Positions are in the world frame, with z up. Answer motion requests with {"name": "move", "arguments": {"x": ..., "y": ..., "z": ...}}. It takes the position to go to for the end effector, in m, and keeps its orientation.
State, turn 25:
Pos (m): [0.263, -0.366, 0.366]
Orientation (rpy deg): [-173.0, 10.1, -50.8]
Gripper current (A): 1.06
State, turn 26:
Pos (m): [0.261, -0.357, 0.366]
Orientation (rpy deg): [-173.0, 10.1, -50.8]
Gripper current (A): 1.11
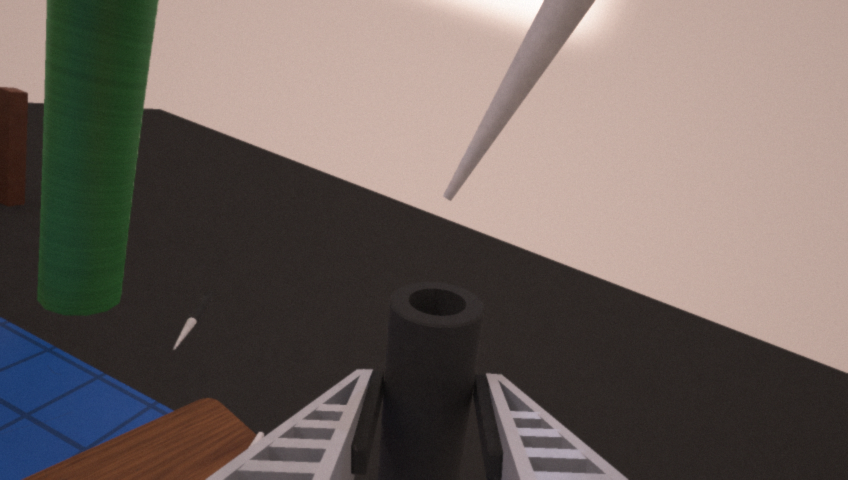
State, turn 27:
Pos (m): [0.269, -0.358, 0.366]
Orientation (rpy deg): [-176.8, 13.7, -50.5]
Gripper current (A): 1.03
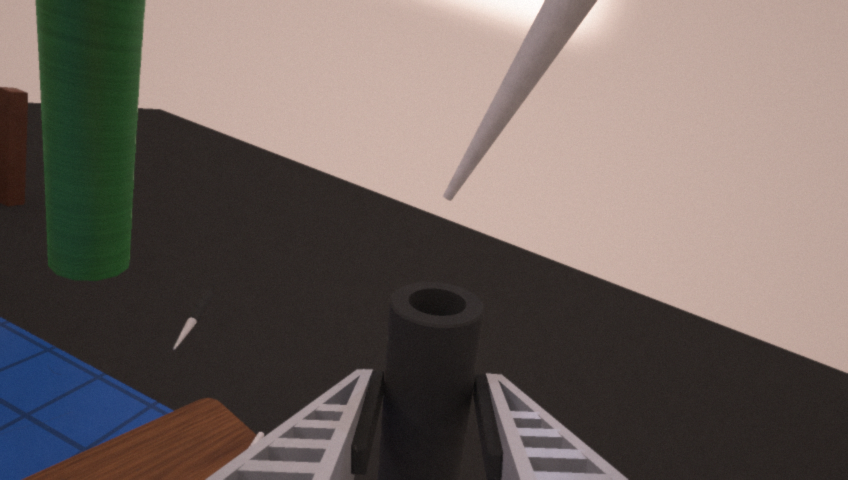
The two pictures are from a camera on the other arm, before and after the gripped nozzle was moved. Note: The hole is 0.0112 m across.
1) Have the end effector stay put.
{"name": "move", "arguments": {"x": 0.269, "y": -0.358, "z": 0.366}}
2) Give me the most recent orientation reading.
[-176.8, 13.7, -50.5]
